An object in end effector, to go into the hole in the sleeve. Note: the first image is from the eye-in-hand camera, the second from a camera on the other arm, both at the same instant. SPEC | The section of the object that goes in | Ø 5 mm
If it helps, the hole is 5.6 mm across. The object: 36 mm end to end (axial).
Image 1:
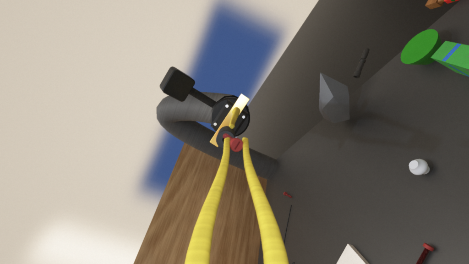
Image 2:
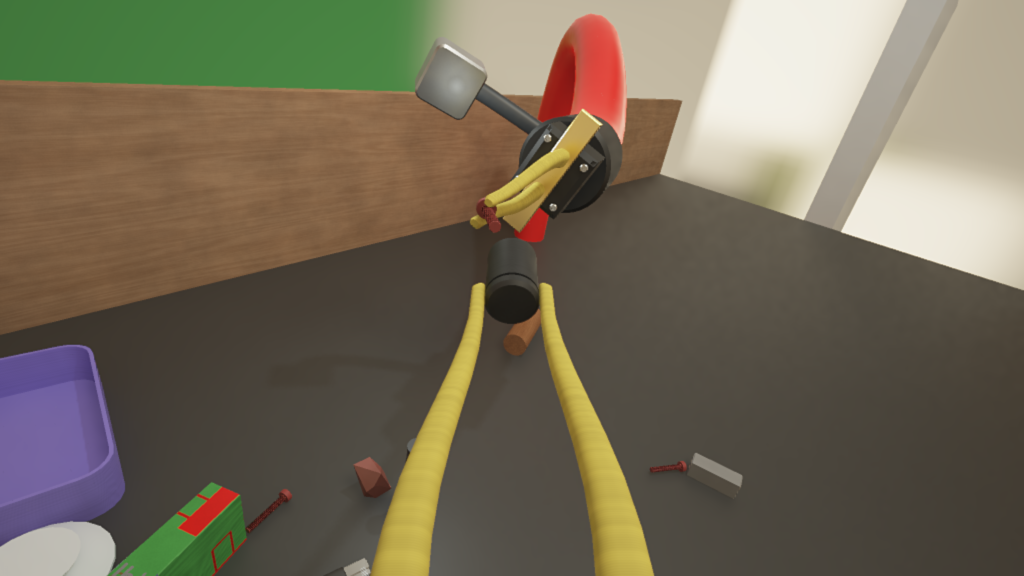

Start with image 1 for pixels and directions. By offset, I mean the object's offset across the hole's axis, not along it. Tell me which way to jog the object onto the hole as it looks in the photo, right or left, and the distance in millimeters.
Left, 1.0 millimeters
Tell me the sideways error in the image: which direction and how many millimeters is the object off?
Right, 1.0 mm
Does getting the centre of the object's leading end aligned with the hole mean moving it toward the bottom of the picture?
Yes
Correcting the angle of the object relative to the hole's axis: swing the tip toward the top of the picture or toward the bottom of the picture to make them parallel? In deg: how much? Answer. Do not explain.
0.4° up
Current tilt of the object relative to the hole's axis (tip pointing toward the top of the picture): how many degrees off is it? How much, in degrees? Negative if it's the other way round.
-0.4
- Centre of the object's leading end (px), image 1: (225, 136)
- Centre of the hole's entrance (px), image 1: (225, 139)
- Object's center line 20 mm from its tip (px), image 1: (231, 140)
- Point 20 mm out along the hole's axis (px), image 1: (224, 144)
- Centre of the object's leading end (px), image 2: (495, 226)
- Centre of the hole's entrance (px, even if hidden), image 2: (512, 258)
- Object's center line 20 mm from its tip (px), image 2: (489, 215)
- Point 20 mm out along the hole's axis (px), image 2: (512, 233)
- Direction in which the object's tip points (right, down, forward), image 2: [0.15, 0.37, -0.92]
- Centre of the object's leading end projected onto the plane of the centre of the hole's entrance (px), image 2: (493, 251)
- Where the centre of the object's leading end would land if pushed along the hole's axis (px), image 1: (226, 132)
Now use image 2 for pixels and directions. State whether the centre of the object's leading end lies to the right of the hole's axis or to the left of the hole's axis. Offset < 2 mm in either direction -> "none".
Left
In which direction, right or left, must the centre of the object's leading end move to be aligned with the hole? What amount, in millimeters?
6.9 mm right
